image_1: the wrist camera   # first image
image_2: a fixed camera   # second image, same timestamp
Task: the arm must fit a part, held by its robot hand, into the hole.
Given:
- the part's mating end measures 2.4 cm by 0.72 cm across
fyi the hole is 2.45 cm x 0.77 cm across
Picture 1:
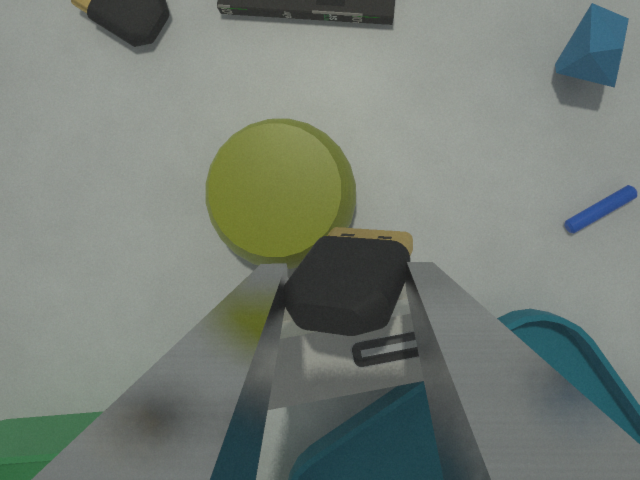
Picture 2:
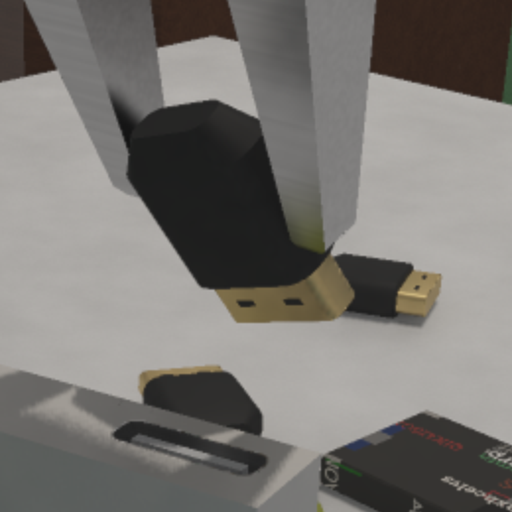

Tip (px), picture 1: [371, 240]
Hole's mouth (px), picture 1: [392, 348]
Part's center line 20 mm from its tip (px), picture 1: [350, 277]
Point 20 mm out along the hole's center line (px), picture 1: [398, 364]
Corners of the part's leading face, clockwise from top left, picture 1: [330, 226], [412, 231], [413, 254], [332, 248]
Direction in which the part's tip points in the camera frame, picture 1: [0.34, -0.47, 0.81]
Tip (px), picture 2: [293, 308]
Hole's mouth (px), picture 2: [189, 447]
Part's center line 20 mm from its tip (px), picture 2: [233, 213]
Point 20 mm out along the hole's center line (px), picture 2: [193, 323]
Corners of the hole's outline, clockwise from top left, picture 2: [106, 436], [133, 418], [272, 458], [248, 477]
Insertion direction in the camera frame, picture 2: [-0.04, 0.88, 0.47]
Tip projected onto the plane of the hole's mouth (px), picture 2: [289, 372]
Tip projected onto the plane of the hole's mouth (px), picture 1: [369, 239]

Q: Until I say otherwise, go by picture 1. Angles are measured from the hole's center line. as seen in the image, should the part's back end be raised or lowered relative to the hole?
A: it should be raised.

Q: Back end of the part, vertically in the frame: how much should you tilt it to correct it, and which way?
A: 27°, up

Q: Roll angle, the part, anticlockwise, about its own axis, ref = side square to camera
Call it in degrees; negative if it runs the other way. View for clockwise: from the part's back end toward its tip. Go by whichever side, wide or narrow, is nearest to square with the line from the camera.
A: 29

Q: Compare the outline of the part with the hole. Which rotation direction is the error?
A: Clockwise

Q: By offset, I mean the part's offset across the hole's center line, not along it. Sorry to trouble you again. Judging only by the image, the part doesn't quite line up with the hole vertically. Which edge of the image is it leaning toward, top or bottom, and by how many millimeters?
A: Top, 33 mm

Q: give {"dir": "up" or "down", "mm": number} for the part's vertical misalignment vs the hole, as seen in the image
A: {"dir": "up", "mm": 33}

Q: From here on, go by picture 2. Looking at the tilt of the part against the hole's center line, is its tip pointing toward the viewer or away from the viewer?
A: Away

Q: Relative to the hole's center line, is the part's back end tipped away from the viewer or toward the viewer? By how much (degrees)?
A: 12° toward
